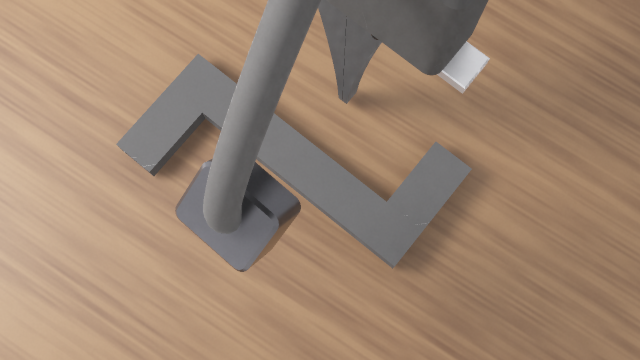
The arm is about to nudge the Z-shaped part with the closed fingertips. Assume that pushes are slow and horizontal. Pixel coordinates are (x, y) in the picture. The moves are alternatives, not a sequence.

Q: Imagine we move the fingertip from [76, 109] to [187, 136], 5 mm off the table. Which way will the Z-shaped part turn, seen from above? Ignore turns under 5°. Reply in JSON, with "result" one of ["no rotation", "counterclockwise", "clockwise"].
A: {"result": "no rotation"}

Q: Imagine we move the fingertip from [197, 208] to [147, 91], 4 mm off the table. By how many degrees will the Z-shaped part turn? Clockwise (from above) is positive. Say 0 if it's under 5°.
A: 16

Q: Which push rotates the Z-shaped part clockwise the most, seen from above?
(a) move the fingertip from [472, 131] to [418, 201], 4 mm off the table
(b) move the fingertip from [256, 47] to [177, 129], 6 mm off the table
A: (a)

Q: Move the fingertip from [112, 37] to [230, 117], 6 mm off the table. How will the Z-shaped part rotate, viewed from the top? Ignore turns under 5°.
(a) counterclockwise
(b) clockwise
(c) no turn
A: c

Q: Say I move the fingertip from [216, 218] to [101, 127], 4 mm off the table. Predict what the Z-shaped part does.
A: It slides, and turns clockwise by about 10° (seen from above).

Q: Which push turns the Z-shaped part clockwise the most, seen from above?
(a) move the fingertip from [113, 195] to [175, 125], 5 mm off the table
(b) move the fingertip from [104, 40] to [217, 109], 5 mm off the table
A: (a)

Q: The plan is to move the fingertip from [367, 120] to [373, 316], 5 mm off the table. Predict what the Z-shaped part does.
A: It slides, and turns clockwise by about 25° (seen from above).

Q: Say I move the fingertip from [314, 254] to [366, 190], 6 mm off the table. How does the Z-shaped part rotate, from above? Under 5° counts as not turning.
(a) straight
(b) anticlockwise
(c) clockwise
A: b

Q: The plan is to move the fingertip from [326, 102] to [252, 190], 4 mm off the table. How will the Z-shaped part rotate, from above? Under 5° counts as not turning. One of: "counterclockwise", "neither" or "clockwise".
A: counterclockwise

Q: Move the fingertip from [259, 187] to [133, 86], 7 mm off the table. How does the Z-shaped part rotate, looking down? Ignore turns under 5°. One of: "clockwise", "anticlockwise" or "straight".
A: clockwise
